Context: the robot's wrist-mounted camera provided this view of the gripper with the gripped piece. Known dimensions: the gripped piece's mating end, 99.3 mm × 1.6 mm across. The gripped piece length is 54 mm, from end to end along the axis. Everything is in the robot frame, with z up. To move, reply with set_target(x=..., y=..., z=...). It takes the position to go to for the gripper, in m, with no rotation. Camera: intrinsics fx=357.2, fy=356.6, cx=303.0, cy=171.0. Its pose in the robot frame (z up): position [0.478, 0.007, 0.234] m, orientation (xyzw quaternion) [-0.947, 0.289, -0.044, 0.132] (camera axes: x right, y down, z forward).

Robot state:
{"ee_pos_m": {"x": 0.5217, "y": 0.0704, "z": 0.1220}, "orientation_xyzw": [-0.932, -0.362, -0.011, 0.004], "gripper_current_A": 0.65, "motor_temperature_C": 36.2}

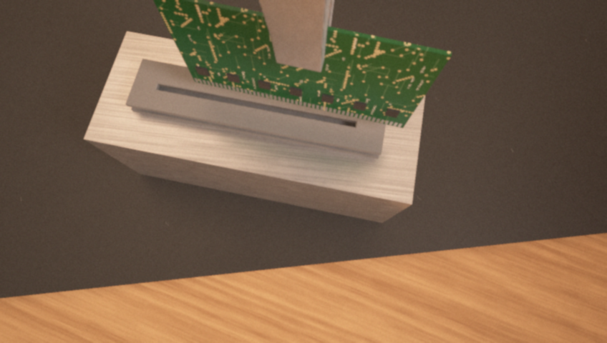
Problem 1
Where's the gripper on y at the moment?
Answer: 0.0704
